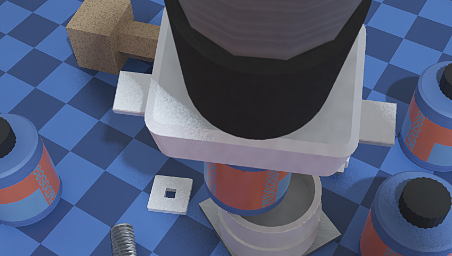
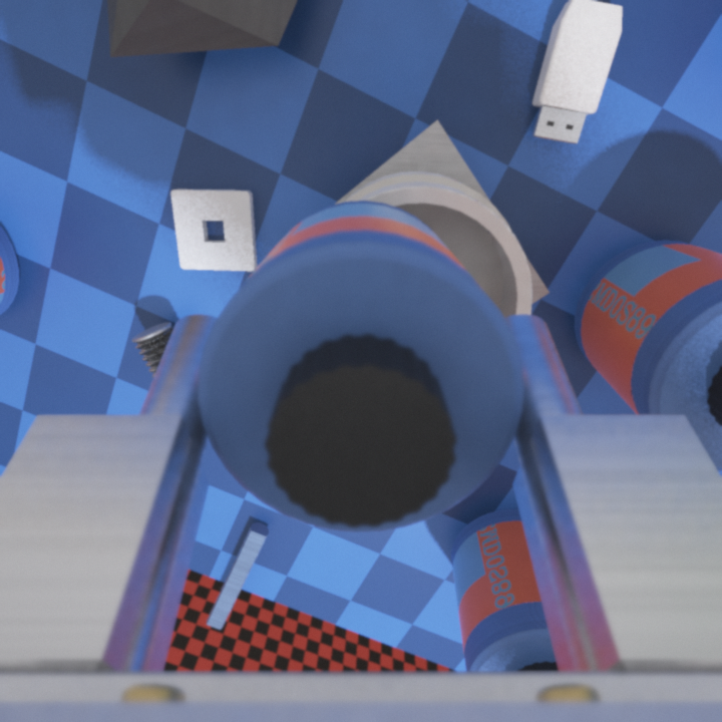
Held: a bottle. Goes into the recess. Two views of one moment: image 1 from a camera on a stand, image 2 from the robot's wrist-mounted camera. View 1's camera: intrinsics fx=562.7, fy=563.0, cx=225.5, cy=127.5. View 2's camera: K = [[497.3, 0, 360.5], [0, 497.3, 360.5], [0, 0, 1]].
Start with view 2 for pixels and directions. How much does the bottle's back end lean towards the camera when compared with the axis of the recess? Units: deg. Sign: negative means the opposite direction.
0

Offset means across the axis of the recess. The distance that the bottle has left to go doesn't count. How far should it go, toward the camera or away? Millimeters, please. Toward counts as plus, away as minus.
-1.9 mm

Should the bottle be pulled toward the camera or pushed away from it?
pushed

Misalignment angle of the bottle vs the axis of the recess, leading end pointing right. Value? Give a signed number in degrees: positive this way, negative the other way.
-4

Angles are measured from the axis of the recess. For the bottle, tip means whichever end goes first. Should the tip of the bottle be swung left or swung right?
It should be swung right.
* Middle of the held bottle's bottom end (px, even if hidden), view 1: (246, 179)
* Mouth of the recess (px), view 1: (270, 186)
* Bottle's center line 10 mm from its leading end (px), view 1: (247, 171)
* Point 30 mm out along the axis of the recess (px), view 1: (271, 159)
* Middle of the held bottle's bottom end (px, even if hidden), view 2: (360, 300)
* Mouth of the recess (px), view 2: (415, 307)
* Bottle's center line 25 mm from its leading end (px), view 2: (360, 329)
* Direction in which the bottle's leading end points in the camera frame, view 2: [0.00, -0.39, 0.92]
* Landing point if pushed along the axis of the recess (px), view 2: (361, 298)
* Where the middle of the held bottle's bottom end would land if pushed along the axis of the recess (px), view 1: (246, 181)

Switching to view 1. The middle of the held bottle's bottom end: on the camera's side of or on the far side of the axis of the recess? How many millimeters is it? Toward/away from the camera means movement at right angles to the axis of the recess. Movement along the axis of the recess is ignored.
3.5 mm to the far side
